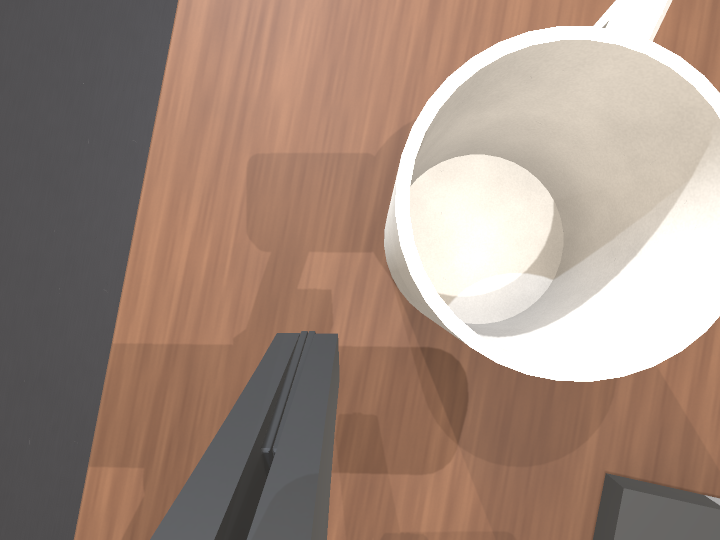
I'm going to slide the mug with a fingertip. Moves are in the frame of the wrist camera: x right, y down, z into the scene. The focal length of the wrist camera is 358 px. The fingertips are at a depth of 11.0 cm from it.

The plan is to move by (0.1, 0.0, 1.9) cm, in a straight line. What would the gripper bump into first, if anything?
Nothing

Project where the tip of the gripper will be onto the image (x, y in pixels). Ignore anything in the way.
(319, 341)

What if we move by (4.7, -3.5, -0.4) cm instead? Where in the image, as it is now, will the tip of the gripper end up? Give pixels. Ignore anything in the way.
(466, 237)

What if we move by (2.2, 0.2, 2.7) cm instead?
(376, 341)

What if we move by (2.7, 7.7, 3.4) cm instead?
(389, 523)

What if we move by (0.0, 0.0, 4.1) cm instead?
(323, 329)
